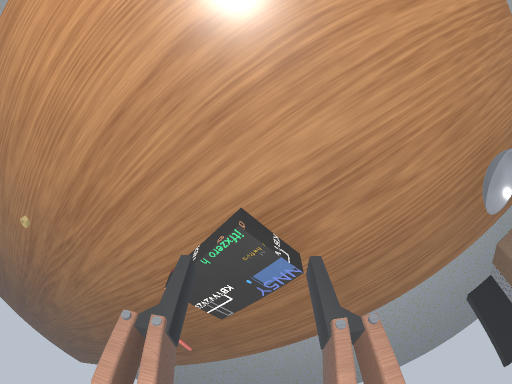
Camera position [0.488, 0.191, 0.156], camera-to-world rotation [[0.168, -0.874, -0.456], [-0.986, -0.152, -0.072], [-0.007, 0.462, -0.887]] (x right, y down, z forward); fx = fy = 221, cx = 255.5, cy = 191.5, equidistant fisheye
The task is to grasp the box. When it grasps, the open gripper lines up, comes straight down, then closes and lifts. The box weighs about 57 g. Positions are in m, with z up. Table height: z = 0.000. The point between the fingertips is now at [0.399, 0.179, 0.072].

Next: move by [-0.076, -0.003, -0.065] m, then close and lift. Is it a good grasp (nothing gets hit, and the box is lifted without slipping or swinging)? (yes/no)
no

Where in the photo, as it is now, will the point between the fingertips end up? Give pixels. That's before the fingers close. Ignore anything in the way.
[243, 271]

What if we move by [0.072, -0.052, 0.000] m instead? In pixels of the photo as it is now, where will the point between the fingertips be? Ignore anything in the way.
[389, 160]

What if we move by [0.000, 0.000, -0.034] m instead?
[251, 230]
